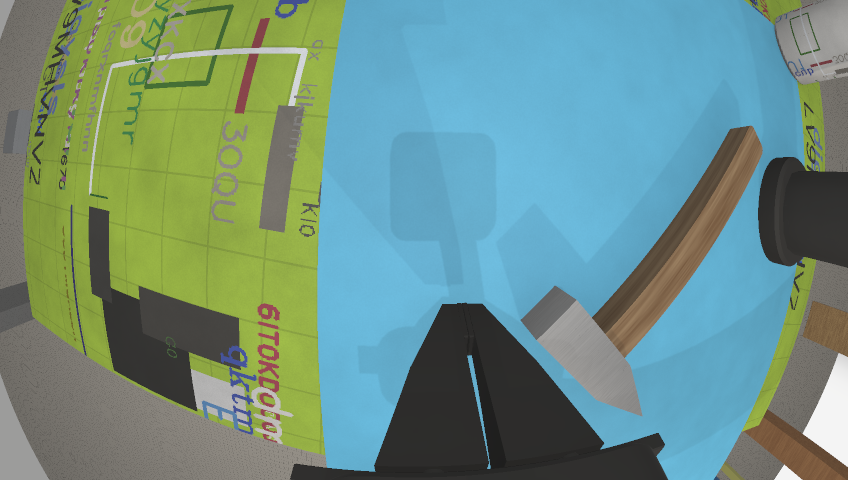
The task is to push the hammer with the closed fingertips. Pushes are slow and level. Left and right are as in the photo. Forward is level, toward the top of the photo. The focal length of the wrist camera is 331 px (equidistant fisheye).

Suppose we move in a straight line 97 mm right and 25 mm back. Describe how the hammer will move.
It slides along with almost no turn.
